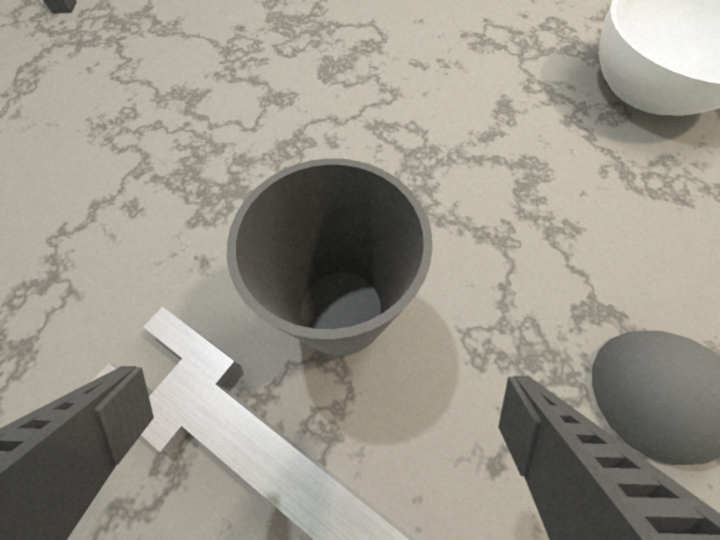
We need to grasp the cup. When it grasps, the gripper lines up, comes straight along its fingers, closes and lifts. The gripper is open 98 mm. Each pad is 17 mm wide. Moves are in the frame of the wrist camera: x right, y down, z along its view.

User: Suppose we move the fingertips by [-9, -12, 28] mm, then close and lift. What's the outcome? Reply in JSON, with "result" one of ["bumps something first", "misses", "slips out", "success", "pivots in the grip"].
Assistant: {"result": "slips out"}

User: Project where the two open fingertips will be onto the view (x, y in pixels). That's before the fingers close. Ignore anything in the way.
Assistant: [171, 330] and [445, 337]

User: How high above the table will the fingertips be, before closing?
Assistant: 91 mm

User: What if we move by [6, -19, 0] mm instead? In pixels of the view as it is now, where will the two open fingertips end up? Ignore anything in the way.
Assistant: [168, 326] and [523, 334]

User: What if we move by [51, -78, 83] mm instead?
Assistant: [344, 184] and [535, 188]
